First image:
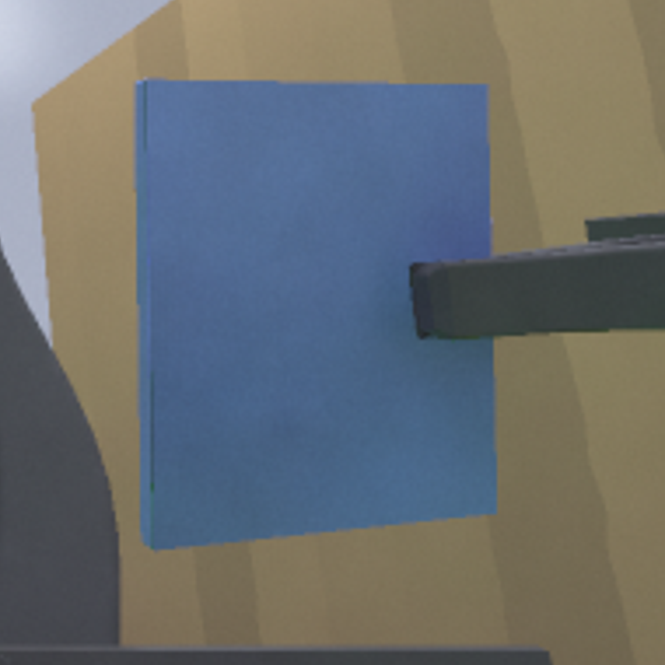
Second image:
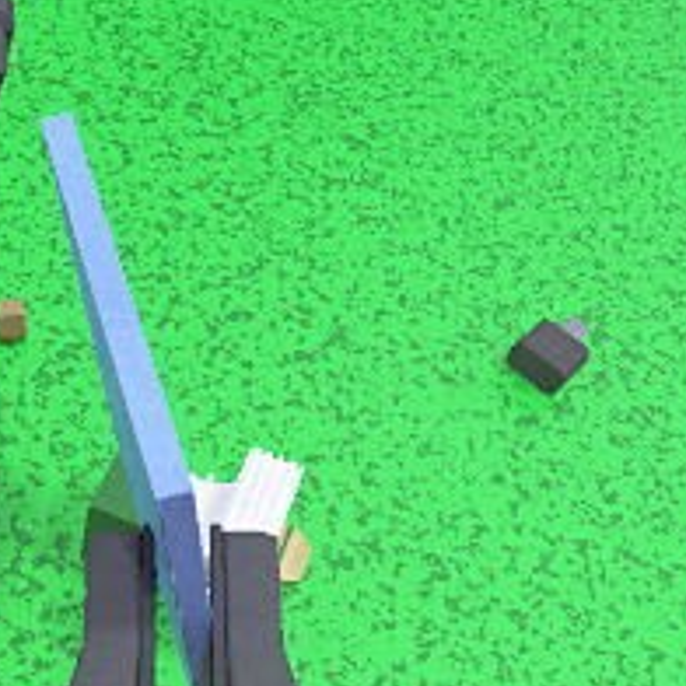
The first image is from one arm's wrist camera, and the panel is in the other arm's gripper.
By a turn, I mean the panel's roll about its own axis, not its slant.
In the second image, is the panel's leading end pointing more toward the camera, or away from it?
Away
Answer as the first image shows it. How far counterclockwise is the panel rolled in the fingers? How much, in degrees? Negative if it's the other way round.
-5
